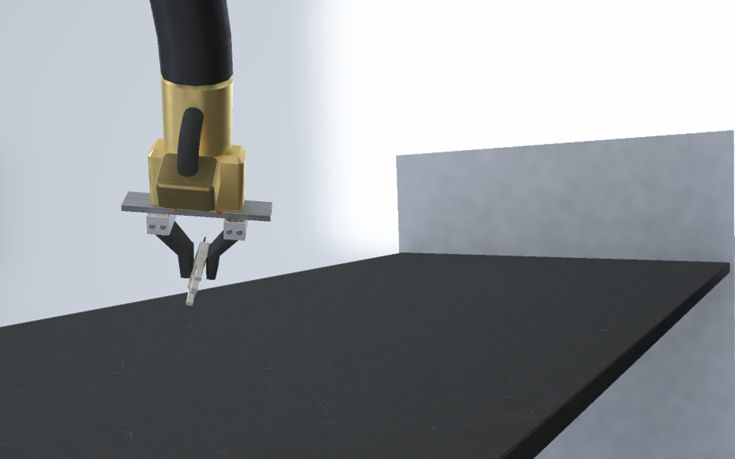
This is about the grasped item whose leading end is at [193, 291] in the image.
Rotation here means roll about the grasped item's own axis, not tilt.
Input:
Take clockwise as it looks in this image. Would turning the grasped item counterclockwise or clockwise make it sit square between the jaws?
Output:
Counterclockwise

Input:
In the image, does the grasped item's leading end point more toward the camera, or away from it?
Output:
Toward
